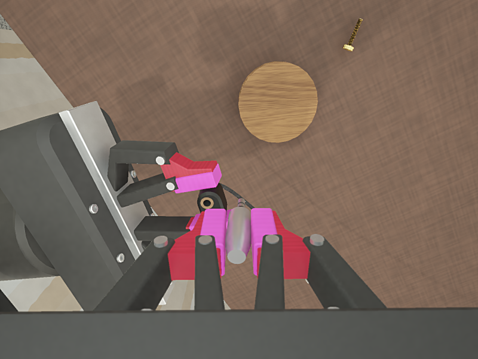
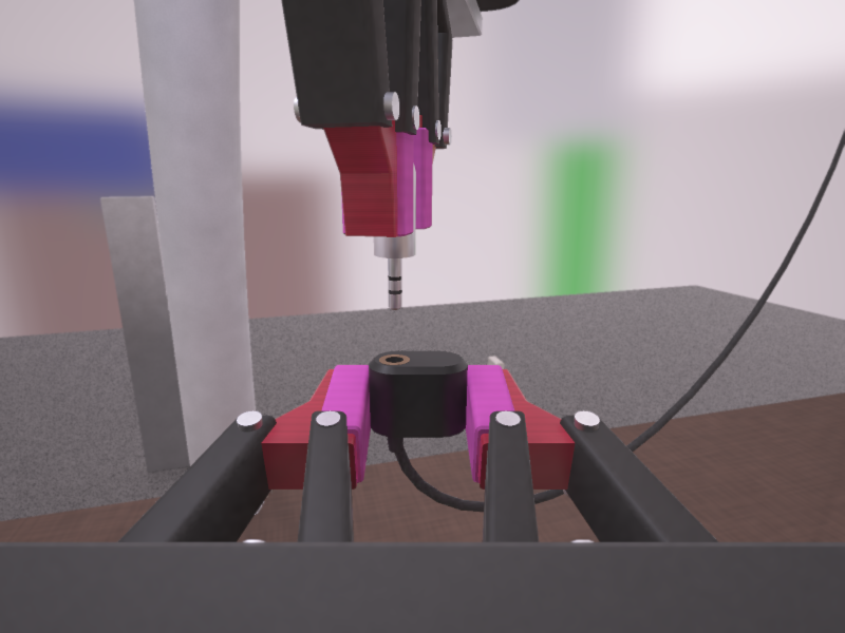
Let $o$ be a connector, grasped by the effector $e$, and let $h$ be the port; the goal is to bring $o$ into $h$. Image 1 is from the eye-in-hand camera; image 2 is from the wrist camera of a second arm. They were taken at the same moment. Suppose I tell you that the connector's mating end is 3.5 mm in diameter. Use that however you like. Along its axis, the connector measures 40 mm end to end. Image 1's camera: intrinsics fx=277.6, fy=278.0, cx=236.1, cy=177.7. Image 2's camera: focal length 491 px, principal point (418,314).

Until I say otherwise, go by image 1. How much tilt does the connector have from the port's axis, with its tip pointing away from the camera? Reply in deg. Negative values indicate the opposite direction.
-1.6
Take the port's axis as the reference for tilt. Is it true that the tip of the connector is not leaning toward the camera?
No
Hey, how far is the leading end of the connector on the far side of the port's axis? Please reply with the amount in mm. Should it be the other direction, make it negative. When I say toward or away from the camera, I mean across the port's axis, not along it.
-7.0
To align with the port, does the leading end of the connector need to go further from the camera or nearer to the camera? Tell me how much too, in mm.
Further, 7.0 mm
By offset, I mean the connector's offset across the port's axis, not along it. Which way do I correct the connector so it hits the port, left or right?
left
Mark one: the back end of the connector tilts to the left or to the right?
left
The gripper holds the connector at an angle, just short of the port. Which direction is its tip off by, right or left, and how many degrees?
Right, 3.4 degrees
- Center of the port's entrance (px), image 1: (207,203)
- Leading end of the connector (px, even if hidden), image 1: (241,200)
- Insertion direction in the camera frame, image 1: [0.00, -0.41, 0.91]
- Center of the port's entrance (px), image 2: (394,359)
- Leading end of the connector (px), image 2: (395,308)
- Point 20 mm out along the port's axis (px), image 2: (393,270)
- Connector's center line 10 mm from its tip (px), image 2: (394,270)
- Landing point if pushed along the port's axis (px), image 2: (395,335)
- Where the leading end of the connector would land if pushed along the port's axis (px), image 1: (241,194)
